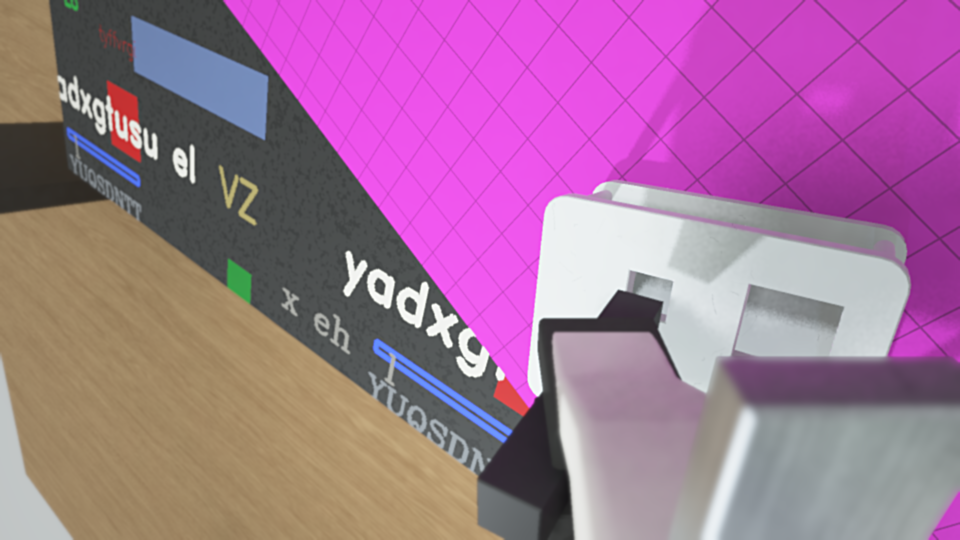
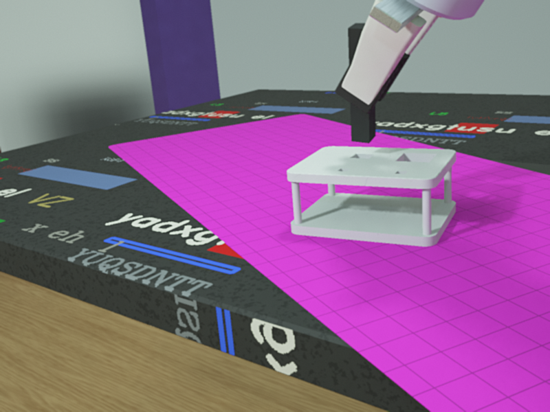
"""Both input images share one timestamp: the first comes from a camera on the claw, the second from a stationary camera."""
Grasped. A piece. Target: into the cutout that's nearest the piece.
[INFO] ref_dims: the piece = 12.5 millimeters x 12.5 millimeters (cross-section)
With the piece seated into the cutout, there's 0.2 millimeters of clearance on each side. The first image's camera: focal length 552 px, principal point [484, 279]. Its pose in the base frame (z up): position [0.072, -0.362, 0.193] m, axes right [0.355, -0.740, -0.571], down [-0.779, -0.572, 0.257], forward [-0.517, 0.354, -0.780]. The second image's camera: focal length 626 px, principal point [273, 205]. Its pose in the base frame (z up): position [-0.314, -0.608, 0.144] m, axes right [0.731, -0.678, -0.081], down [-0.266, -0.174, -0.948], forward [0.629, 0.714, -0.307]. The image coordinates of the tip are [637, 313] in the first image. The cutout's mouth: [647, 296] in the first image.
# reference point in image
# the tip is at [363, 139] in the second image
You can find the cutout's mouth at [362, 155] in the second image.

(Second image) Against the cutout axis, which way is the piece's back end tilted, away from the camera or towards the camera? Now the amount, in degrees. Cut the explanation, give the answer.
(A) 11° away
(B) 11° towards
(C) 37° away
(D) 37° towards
B

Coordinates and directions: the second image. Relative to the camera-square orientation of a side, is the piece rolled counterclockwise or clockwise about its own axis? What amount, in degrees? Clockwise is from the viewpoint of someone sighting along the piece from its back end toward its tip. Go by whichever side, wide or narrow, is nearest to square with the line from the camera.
clockwise, 20°

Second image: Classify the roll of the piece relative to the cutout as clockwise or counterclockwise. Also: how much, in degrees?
clockwise, 2°

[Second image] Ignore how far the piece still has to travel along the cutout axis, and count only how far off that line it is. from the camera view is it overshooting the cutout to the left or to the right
to the right

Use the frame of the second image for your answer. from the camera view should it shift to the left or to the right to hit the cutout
to the left

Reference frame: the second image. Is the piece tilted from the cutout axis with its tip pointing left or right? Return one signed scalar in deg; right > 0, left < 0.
-1

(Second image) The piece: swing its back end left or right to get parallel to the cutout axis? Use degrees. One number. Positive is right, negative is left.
-1

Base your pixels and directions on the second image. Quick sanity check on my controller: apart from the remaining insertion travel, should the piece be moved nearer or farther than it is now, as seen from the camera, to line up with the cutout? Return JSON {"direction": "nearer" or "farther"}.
{"direction": "farther"}
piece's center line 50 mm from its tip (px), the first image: [563, 429]
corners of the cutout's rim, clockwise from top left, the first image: [629, 270], [673, 281], [665, 322], [623, 310]
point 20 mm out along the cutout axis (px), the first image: [621, 317]
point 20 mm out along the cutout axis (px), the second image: [361, 126]
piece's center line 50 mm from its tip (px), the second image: [362, 65]
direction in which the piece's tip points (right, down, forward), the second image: [0.09, 0.87, 0.48]
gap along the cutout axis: 11.7 mm
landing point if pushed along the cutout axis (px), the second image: [364, 156]
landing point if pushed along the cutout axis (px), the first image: [651, 301]
